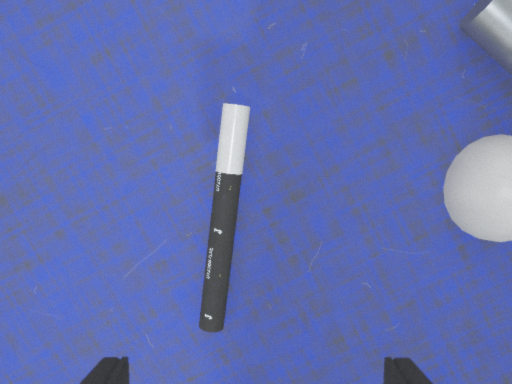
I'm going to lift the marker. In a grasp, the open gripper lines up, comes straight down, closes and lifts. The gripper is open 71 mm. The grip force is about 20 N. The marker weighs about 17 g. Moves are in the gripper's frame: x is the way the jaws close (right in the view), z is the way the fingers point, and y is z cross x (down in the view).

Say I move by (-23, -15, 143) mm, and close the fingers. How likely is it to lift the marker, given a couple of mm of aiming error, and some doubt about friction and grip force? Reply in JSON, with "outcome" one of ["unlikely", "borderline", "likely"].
{"outcome": "borderline"}

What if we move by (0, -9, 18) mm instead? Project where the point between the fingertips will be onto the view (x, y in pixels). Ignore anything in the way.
(256, 313)

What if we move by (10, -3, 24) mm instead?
(286, 322)

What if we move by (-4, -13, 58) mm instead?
(247, 261)

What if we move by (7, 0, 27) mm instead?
(276, 326)

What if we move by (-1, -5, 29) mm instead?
(252, 309)

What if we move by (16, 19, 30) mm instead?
(301, 373)
